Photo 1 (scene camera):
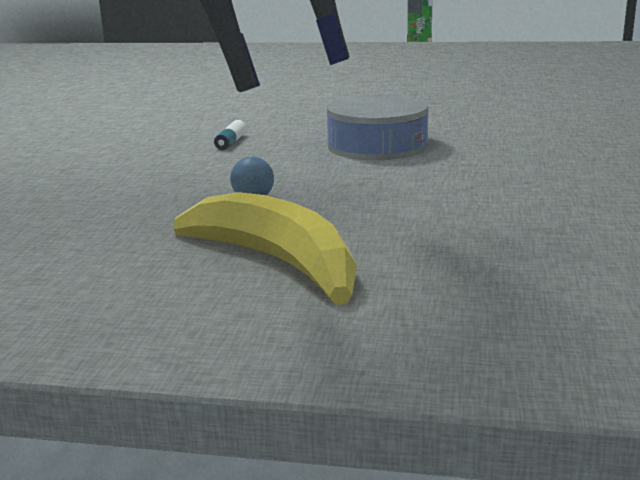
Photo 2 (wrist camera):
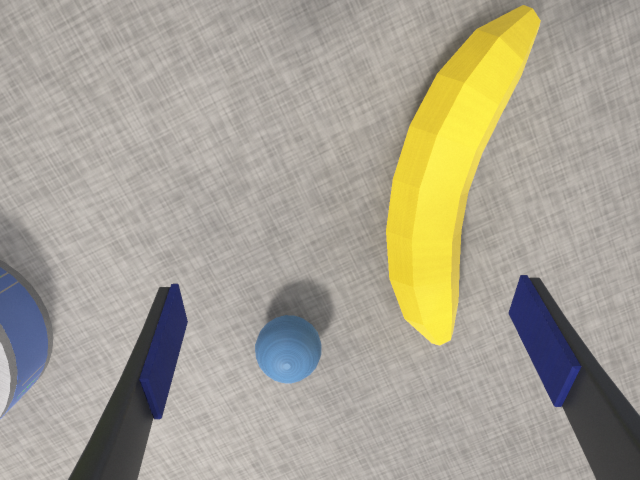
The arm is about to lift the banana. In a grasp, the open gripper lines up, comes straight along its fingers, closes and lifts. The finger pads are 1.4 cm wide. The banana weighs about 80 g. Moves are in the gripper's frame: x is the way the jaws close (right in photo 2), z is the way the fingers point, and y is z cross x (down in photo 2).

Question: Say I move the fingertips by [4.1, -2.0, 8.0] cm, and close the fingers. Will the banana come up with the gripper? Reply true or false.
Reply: false

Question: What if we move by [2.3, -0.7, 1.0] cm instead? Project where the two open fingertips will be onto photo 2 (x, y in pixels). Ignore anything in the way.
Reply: [271, 255] and [588, 248]

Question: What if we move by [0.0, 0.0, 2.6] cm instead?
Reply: [200, 243] and [483, 237]

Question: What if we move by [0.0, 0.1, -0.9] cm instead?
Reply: [177, 329] and [524, 320]

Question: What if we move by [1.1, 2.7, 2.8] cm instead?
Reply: [245, 303] and [497, 296]

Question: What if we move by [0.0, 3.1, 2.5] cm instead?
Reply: [214, 318] and [467, 311]

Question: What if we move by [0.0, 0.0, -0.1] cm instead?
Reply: [183, 304] and [514, 295]

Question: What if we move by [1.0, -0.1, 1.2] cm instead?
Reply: [226, 268] and [533, 260]
